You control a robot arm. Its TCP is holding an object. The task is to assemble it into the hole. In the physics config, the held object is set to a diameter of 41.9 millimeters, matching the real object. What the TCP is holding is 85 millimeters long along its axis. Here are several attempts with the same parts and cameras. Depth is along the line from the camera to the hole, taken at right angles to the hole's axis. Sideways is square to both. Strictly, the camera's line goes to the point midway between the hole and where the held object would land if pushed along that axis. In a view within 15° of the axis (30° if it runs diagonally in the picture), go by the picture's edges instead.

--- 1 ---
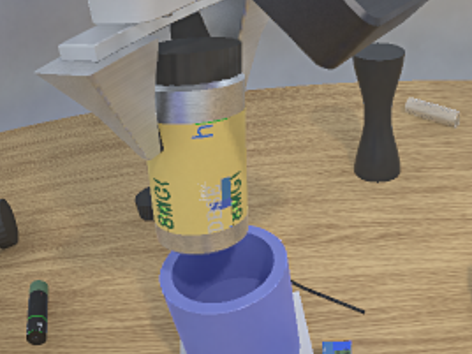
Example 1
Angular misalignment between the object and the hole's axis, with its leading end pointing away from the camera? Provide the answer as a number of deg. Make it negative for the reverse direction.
-8.0
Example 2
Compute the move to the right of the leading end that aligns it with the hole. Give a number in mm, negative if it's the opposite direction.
5.1
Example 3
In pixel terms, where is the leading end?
(202, 233)
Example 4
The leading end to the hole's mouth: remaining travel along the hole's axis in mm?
19.0 mm

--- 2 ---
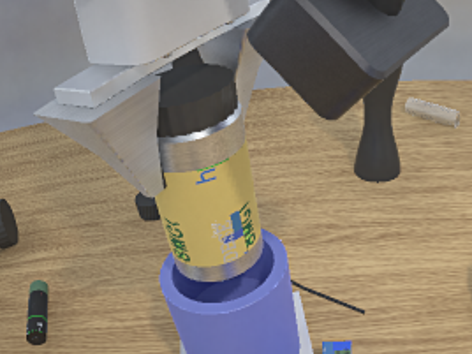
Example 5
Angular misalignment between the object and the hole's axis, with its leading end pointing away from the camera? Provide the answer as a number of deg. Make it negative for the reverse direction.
0.0
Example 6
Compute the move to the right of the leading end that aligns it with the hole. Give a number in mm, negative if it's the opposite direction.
0.0
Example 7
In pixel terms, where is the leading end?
(219, 253)
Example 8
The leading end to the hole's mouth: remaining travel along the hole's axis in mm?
7.3 mm

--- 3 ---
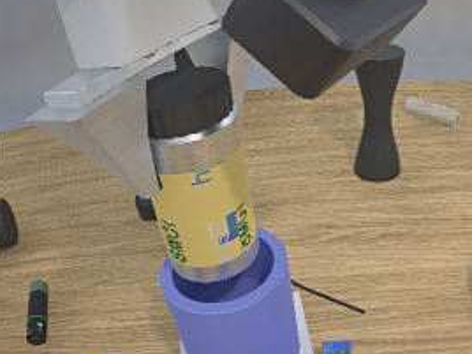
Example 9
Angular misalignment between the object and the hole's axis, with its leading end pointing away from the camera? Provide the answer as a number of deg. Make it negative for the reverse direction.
0.0
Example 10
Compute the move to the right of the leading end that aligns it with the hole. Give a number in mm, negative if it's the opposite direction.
1.7
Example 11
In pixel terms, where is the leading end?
(215, 253)
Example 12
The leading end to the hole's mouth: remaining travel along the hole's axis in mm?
6.0 mm

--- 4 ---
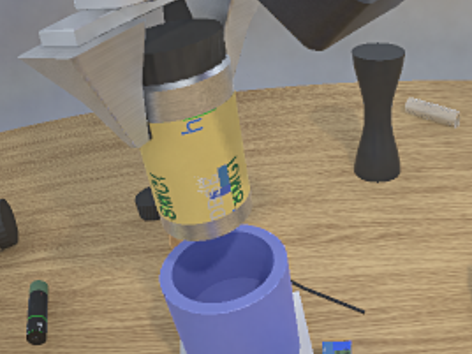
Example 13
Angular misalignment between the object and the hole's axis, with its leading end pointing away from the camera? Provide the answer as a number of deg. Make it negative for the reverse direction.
0.0
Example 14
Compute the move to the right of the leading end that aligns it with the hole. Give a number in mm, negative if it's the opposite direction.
1.1
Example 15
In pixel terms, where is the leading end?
(207, 214)
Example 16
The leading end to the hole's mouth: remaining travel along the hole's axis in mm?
25.5 mm

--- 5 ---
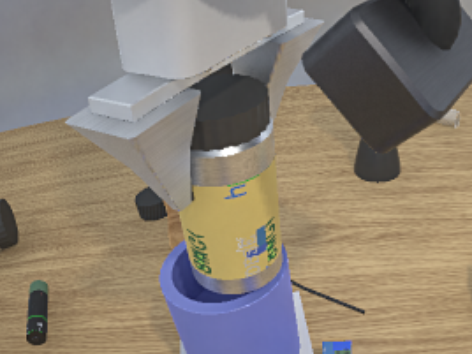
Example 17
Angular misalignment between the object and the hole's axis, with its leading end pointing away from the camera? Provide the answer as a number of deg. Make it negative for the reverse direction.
1.7
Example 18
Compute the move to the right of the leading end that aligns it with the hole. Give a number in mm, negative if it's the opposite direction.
-7.0
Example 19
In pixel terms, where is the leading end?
(237, 264)
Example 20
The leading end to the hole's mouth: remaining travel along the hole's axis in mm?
3.6 mm
